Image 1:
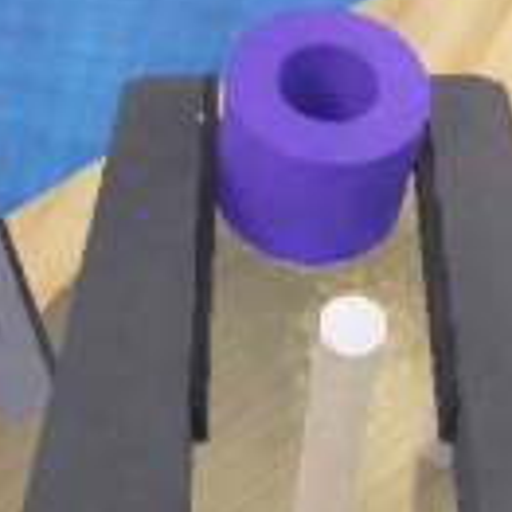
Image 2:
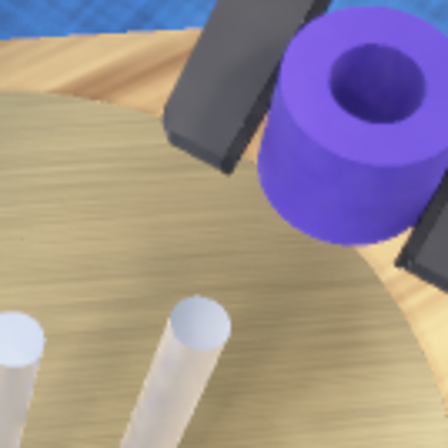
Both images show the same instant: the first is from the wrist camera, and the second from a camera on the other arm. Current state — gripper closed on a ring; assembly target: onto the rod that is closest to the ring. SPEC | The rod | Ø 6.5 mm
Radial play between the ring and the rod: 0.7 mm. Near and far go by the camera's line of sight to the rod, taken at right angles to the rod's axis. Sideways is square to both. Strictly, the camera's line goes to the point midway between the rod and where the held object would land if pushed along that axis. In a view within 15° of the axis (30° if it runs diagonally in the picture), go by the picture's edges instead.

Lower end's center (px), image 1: (307, 188)
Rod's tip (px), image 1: (353, 325)
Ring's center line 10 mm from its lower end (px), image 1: (322, 110)
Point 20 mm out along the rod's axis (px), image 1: (371, 217)
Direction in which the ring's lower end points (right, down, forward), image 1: [-0.10, 0.61, 0.78]
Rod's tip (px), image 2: (200, 323)
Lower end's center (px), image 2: (345, 170)
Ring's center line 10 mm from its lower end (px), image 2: (368, 107)
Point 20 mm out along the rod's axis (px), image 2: (243, 223)
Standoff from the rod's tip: 30 mm
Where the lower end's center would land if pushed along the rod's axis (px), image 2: (265, 328)
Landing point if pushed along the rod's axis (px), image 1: (289, 354)
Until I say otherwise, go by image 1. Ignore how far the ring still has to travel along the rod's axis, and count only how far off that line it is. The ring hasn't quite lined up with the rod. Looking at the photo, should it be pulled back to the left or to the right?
It should be pulled back to the right.
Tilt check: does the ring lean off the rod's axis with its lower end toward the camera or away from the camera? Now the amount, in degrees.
Toward, 5.1°
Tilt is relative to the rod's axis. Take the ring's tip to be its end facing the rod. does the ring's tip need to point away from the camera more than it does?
yes
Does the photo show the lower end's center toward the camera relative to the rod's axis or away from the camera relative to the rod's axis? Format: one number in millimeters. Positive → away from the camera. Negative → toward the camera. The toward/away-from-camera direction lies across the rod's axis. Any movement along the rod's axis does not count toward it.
-4
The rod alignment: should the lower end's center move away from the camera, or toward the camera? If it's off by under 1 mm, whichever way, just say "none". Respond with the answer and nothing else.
Away
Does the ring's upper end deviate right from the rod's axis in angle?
Yes
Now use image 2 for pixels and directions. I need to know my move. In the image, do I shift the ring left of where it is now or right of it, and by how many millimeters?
Left of it, 6 mm
